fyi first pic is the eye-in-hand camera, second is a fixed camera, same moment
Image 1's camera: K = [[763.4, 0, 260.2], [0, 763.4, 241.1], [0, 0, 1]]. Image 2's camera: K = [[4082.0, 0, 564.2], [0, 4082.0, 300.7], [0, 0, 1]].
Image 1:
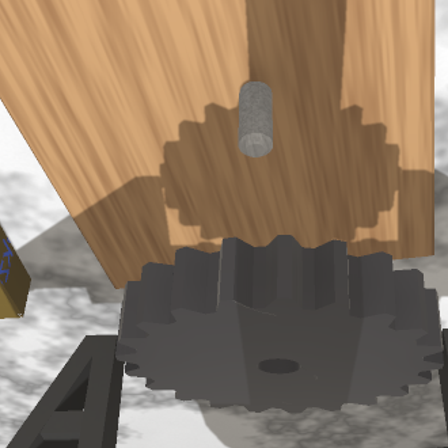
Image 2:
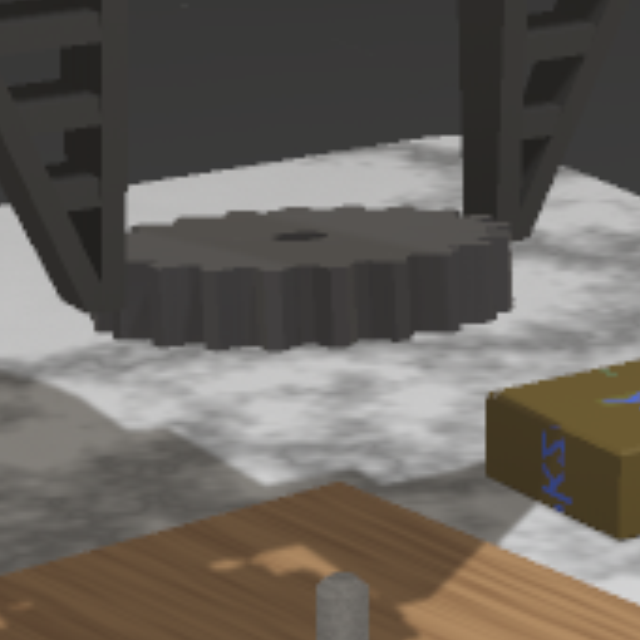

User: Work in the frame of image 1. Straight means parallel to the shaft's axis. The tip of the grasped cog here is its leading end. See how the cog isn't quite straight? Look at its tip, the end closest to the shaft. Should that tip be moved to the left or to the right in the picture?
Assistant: Left
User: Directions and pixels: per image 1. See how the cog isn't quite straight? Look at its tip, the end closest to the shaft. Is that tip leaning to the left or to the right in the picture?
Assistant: Right
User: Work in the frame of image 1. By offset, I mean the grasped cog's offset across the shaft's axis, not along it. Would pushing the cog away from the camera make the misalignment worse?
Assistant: Yes
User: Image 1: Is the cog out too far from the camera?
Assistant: Yes
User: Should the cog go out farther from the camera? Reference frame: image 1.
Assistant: No
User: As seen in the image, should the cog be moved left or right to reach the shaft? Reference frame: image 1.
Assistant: Left
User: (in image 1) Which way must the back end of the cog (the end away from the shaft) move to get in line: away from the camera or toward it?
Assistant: Toward it
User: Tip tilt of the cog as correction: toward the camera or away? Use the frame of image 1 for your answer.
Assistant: As correction, the tip should be tilted 8° away from the camera.
